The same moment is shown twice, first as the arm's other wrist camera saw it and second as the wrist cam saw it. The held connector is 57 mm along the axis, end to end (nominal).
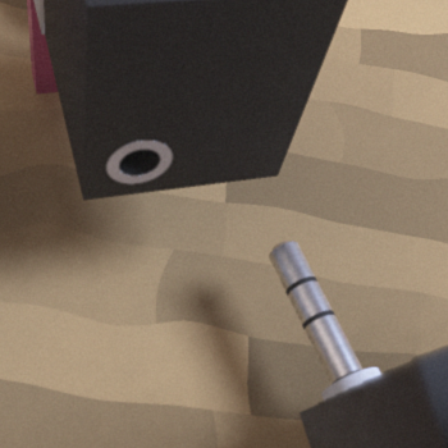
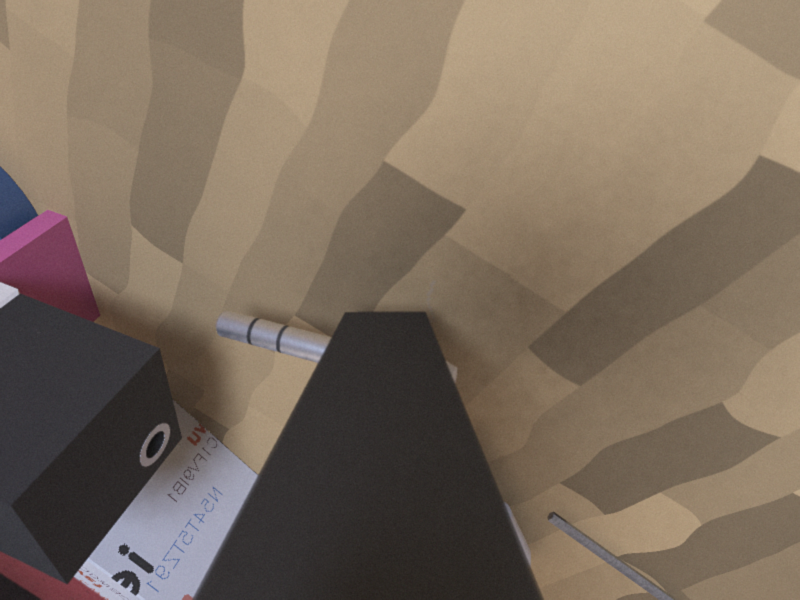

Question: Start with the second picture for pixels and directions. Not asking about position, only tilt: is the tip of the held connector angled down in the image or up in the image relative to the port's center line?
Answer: down

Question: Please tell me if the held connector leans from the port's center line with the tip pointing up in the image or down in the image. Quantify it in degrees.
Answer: down, 4°

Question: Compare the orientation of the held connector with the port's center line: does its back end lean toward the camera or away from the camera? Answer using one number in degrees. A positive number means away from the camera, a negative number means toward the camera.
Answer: -6

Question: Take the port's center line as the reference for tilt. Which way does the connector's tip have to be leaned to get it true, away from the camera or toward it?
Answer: Toward

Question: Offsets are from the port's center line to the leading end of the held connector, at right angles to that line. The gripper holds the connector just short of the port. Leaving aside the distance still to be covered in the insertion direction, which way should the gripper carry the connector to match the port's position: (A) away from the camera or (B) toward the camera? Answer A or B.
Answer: A

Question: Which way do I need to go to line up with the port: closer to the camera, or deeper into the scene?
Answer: Deeper into the scene.

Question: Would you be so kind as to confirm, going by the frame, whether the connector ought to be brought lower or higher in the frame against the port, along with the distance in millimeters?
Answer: Lower, 32 mm

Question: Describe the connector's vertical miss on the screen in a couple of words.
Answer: Too far up
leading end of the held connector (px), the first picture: (281, 247)
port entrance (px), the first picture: (139, 162)
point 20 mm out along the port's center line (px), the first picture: (167, 265)
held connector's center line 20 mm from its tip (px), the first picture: (325, 334)
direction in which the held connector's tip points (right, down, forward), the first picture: [-0.37, -0.86, 0.35]
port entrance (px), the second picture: (155, 444)
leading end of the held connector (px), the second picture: (221, 322)
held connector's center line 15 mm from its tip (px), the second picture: (277, 337)
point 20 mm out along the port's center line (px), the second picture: (225, 474)
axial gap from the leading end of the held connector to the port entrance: 8 mm
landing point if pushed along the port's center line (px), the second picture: (190, 311)
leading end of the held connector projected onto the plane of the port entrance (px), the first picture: (269, 211)

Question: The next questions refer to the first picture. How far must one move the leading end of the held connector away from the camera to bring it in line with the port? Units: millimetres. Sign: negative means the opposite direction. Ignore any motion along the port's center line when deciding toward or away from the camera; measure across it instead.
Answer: -29

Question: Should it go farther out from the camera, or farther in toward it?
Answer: Farther in toward the camera, 29 mm.
